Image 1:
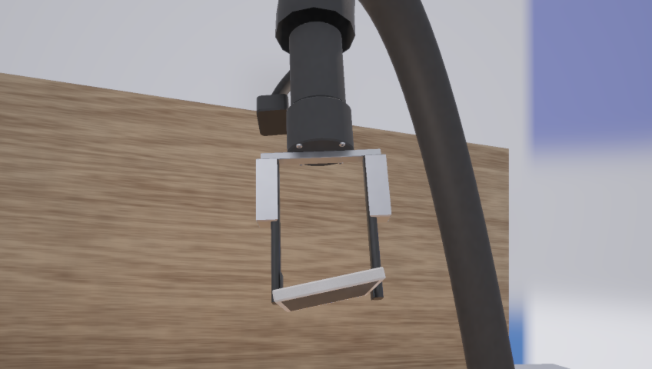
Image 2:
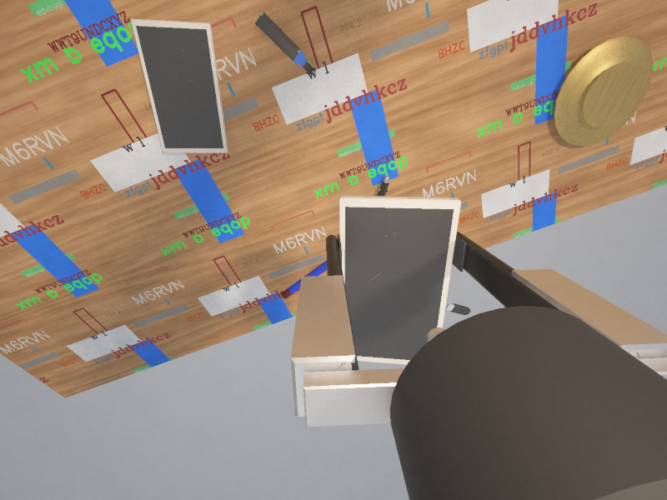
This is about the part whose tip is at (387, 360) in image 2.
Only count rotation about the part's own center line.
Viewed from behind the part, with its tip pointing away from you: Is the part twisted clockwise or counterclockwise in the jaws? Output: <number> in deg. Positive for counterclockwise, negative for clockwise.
-9
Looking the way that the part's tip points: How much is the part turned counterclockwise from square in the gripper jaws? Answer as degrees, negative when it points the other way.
-9
